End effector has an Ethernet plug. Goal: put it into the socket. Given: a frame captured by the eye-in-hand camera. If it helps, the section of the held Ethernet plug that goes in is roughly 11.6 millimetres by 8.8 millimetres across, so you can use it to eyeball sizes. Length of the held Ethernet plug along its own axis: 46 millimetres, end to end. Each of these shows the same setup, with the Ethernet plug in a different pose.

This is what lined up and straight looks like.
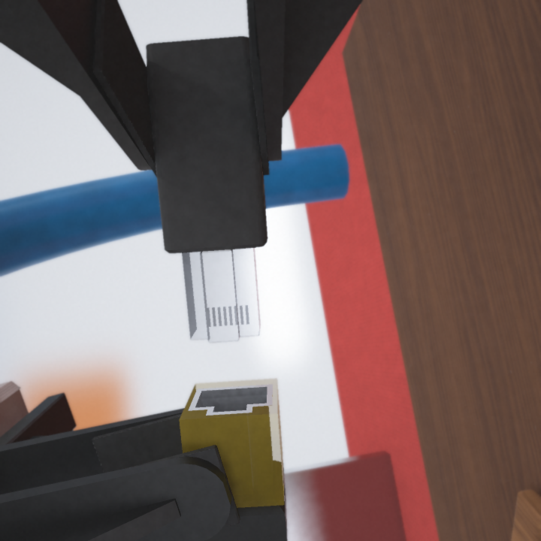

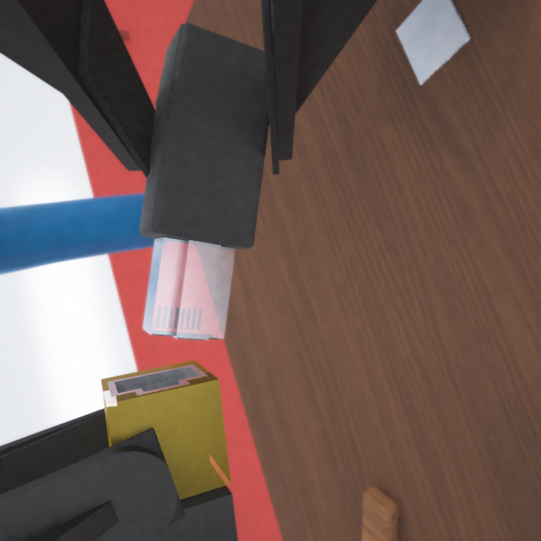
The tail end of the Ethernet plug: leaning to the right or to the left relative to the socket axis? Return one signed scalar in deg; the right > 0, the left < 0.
14
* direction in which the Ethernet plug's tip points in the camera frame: [-0.13, 0.99, -0.04]
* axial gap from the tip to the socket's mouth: 6.2 mm

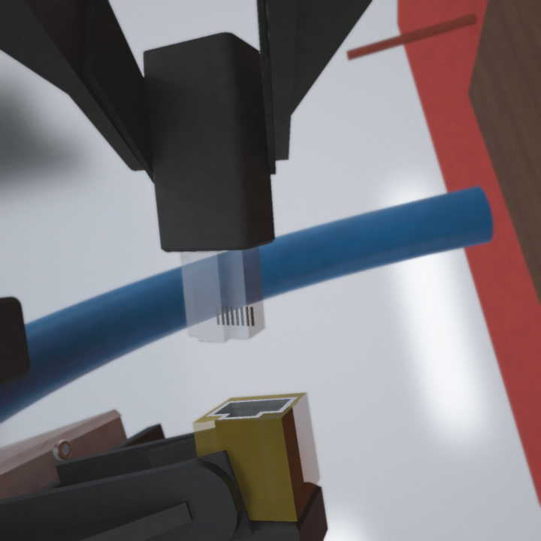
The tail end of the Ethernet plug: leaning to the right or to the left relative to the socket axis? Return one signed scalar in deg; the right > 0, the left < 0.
4
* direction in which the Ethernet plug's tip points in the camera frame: [0.07, 0.99, 0.14]
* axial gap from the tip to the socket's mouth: 13.7 mm

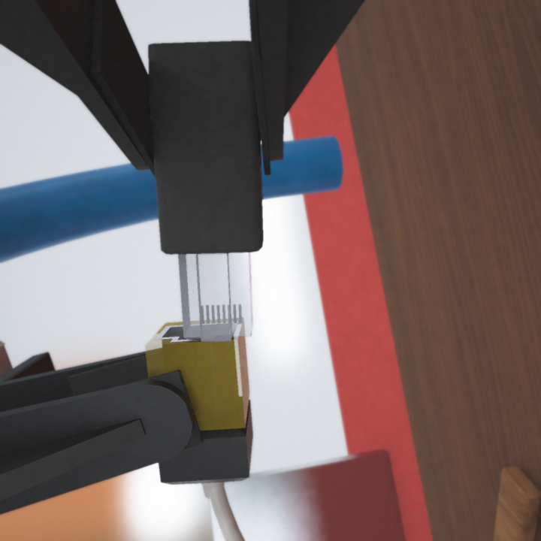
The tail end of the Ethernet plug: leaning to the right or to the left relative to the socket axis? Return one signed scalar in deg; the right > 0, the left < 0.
2
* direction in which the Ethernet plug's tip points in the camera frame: [0.03, 0.98, 0.20]
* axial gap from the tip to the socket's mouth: 0.6 mm

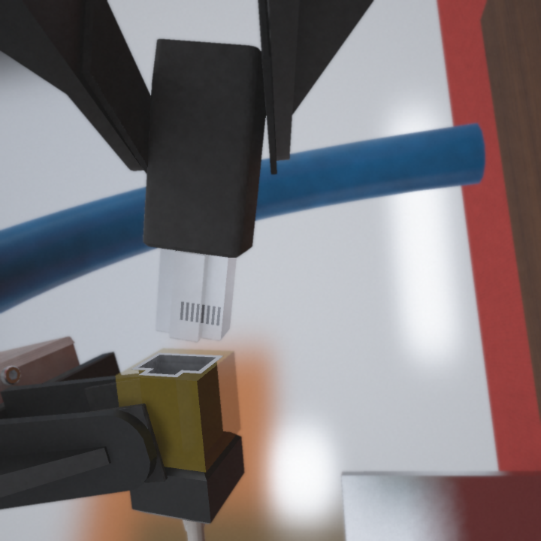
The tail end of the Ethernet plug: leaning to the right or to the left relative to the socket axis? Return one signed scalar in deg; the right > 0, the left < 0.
9
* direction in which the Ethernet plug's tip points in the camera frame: [-0.11, 0.97, 0.20]
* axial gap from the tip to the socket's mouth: 6.3 mm

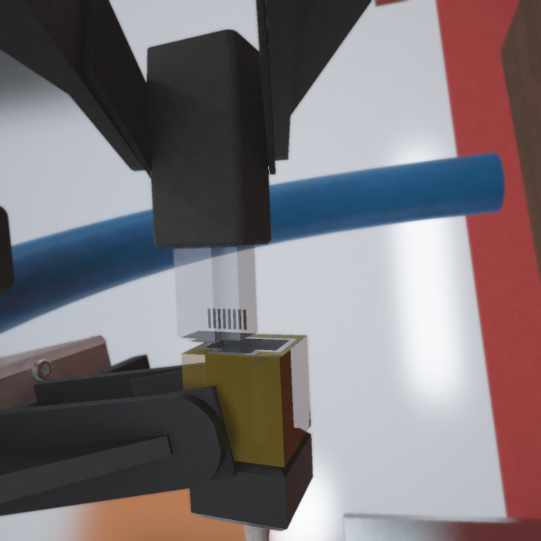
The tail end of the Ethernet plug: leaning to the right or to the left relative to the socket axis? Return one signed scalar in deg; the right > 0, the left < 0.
1
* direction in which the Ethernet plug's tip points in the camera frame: [0.03, 1.00, 0.06]
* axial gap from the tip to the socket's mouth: 1.2 mm

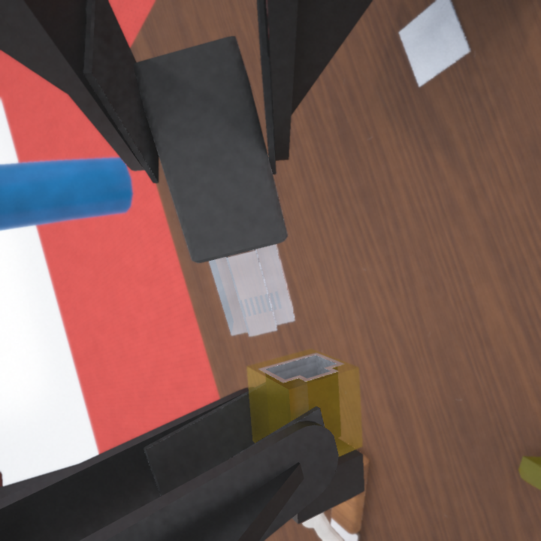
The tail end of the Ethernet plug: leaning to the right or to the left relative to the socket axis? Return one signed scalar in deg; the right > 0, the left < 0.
-10
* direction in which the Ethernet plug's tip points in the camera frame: [0.25, 0.93, 0.28]
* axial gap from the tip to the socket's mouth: 10.3 mm

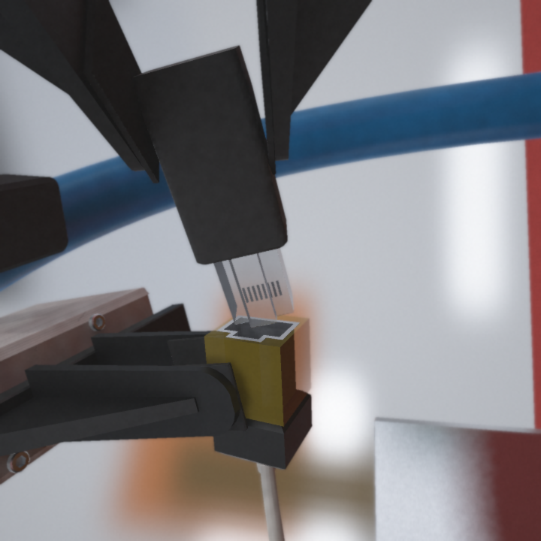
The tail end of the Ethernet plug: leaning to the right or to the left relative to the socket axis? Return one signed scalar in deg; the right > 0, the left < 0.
-12
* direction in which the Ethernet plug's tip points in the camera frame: [0.25, 0.85, 0.46]
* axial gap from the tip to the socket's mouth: 3.7 mm
